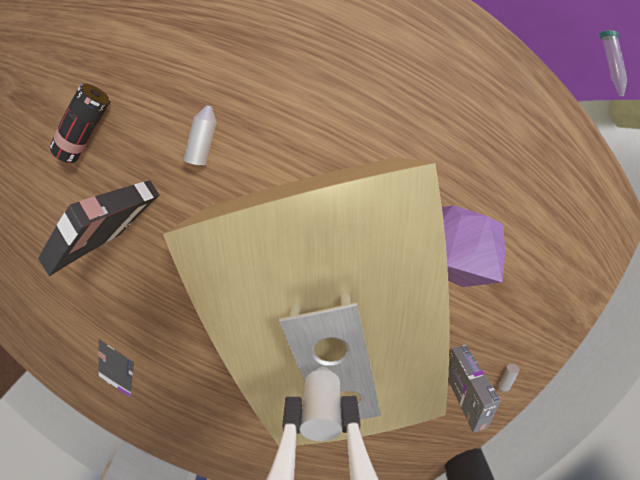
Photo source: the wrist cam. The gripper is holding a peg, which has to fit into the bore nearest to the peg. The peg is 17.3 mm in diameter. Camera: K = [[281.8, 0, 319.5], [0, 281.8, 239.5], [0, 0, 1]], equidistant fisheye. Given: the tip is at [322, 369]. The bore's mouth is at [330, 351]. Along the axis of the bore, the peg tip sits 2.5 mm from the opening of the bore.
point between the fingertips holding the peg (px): [321, 400]
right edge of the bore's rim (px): [347, 350]
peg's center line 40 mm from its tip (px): [320, 428]
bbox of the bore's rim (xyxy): [314, 338, 347, 363]
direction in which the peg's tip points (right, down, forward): [0.03, -0.26, 0.97]
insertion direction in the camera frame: [-0.01, -0.32, 0.95]
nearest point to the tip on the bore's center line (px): [330, 354]
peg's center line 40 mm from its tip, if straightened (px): [324, 431]
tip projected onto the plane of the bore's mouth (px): [322, 366]
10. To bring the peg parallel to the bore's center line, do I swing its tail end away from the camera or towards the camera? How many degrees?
away, 4°
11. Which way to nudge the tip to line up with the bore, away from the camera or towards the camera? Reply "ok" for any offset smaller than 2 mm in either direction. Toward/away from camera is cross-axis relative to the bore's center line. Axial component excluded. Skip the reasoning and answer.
towards
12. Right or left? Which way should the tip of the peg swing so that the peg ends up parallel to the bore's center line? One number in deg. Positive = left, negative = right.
2
